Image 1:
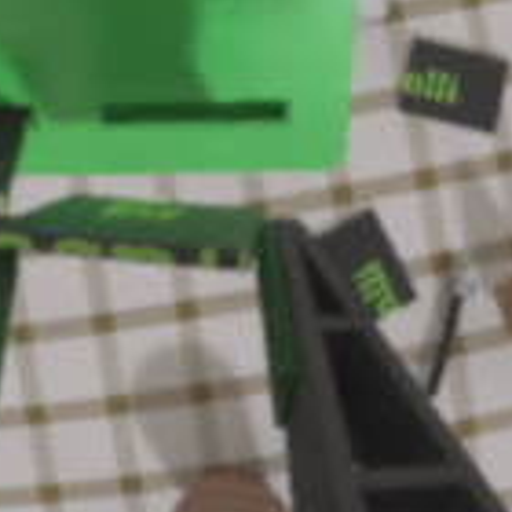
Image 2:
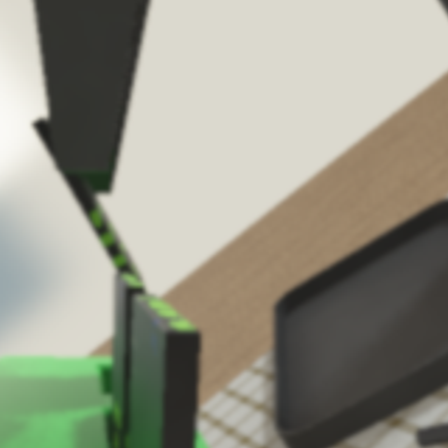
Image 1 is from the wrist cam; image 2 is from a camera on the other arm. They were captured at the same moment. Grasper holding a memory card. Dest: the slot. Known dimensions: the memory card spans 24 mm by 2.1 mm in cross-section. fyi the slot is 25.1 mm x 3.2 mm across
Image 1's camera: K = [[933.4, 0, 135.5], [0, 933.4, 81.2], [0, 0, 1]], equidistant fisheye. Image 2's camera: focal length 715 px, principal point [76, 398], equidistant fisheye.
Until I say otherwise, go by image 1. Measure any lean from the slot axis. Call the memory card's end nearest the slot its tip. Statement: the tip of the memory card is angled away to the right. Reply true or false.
true
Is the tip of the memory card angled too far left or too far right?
Too far right
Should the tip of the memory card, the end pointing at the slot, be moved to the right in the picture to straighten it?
No
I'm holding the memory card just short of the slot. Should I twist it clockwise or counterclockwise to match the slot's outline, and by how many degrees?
Counterclockwise, 3 degrees.
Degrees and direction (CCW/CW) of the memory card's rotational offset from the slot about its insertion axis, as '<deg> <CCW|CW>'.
3 CW
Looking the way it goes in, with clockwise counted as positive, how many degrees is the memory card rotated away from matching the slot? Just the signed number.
+3
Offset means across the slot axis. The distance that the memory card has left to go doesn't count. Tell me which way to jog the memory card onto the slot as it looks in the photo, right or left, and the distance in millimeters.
Right, 3 millimeters
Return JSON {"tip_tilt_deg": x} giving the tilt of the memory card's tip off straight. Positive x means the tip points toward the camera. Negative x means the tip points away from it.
{"tip_tilt_deg": -30}
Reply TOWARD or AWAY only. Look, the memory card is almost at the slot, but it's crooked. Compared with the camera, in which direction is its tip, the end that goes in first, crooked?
AWAY
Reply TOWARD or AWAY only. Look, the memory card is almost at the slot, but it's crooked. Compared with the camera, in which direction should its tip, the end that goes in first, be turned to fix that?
TOWARD
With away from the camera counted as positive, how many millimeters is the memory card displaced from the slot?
5 mm
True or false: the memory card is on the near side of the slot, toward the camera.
False
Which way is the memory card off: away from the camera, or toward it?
away
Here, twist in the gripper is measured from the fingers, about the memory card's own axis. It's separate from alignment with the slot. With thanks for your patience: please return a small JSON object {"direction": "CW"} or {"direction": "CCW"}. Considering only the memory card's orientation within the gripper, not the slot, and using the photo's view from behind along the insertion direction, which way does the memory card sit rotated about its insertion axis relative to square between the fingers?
{"direction": "CW"}
